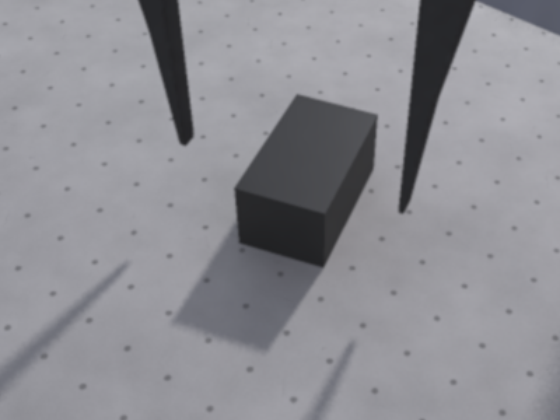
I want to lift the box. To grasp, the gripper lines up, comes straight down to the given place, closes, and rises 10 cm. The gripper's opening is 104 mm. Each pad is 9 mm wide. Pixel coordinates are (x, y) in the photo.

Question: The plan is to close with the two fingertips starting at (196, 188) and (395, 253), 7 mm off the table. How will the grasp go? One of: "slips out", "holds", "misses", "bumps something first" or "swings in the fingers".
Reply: holds
